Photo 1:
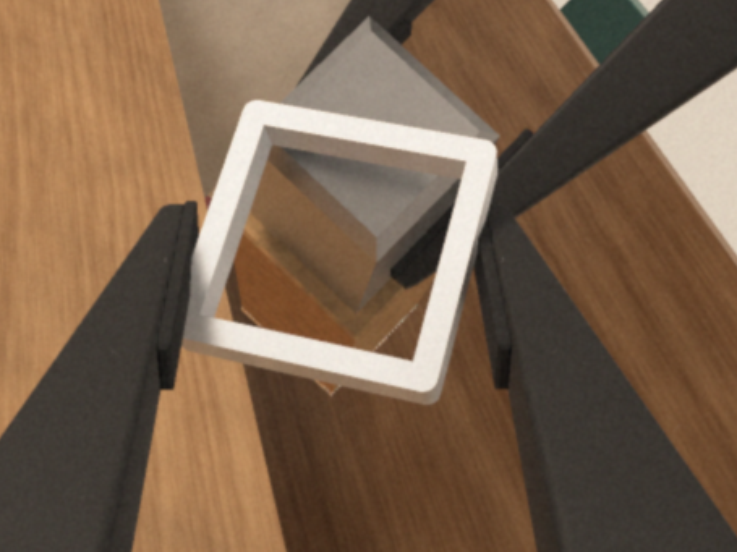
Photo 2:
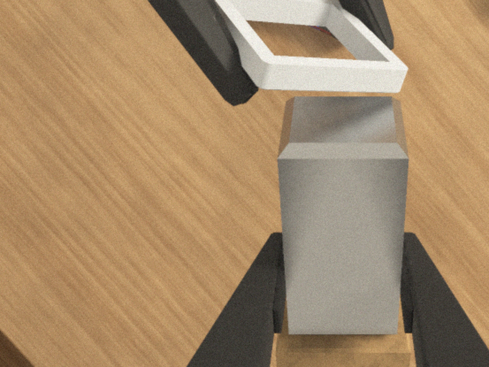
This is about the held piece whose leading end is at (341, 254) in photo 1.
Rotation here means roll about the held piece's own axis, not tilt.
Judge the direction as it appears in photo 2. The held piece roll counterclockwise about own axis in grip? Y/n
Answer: No

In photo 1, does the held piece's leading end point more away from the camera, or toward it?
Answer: Away
